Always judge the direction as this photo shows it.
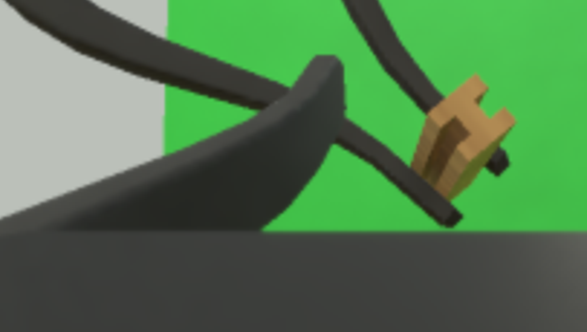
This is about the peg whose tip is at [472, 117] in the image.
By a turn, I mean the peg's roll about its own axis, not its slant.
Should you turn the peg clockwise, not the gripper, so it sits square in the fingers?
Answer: No
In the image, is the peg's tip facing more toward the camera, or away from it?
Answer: Toward
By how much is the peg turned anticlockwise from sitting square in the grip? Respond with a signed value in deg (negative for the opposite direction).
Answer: -8
